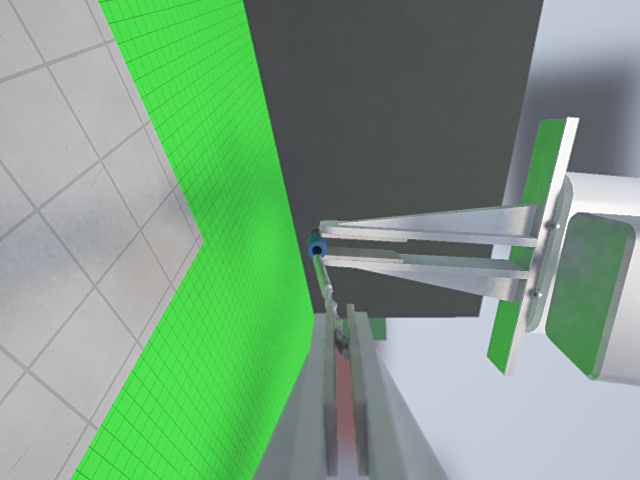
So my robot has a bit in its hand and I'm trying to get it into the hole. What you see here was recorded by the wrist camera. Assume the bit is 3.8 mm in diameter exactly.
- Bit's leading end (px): [317, 258]
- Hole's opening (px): [316, 250]
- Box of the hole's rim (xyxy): [311, 245, 322, 255]
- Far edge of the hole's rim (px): [316, 255]
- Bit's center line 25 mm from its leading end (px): [325, 285]
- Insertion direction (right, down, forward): [-0.01, -0.25, 0.97]
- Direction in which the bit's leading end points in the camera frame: [-0.12, -0.33, 0.93]
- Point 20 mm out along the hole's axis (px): [316, 265]
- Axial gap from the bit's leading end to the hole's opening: 7 mm
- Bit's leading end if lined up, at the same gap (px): [316, 255]
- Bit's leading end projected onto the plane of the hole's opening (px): [317, 252]

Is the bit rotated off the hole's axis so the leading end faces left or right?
Left

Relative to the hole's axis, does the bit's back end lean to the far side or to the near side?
Far side

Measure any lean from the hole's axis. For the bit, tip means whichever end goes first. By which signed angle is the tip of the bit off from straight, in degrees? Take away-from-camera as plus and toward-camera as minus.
-5°

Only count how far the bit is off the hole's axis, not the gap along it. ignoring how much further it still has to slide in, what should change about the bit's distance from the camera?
make it closer
